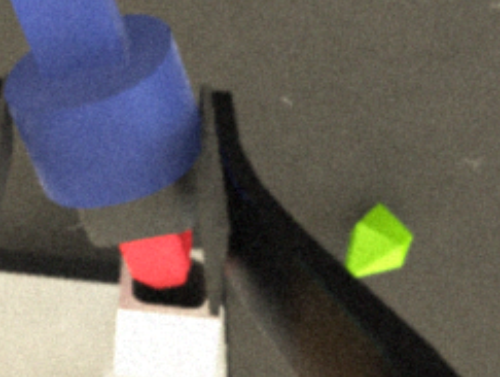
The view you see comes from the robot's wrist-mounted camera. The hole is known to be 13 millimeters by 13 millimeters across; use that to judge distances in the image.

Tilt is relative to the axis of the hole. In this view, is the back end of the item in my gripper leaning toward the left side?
Yes

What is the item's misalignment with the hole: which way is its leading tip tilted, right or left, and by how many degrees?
Right, 21 degrees

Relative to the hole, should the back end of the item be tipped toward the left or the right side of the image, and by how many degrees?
Toward the right side, 21 degrees

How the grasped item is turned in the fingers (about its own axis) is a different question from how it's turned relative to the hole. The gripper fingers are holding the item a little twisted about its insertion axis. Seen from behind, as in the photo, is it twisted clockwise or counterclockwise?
Clockwise

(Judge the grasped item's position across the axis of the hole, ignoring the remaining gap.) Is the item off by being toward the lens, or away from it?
Toward the lens, 4.1 mm.

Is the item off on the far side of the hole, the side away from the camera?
No

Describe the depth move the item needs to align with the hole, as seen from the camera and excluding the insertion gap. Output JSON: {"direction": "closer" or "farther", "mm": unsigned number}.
{"direction": "farther", "mm": 4.1}
